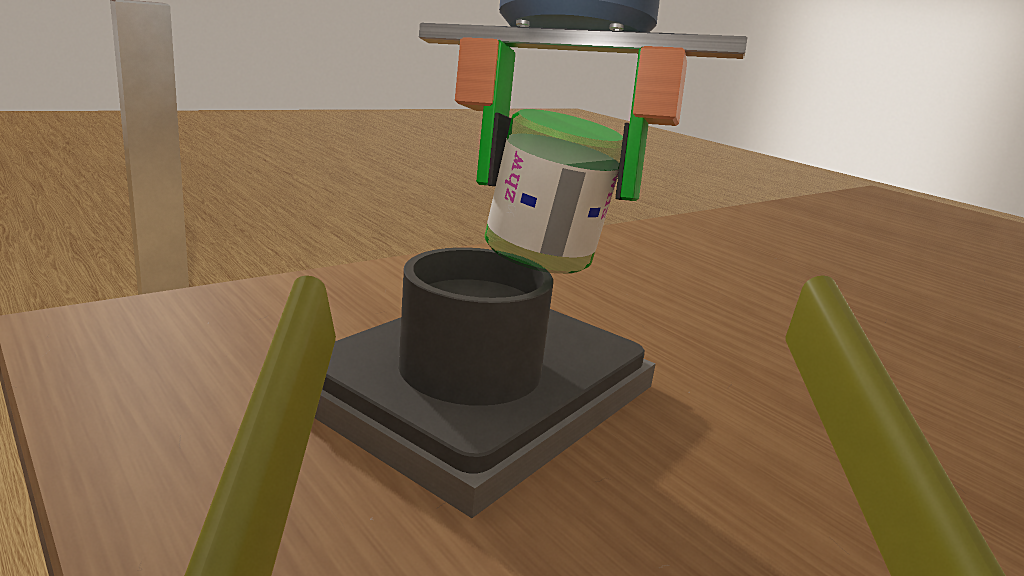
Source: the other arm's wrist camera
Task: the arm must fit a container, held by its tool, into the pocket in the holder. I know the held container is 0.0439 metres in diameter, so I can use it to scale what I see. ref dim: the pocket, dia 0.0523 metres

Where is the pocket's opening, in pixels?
[479, 271]
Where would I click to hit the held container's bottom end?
[537, 251]
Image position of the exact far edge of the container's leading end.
[537, 235]
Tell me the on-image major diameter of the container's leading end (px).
100 px
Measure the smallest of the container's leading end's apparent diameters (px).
34 px
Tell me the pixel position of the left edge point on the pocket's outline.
[414, 264]
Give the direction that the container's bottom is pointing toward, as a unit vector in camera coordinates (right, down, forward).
[-0.22, 0.89, 0.39]
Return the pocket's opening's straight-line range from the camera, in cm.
28.2 cm
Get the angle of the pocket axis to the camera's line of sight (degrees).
69°
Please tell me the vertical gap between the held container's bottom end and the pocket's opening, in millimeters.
9.9 mm
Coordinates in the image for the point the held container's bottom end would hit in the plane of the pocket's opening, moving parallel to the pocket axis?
[534, 275]
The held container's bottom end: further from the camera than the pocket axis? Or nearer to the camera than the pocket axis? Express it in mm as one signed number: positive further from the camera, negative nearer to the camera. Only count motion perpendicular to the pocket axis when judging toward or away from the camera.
3.2
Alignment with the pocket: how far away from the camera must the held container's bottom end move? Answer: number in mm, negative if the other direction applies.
-3.2
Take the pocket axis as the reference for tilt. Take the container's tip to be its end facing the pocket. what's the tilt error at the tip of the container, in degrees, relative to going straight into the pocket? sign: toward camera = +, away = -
-2°
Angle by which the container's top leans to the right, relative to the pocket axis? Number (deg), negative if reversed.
7
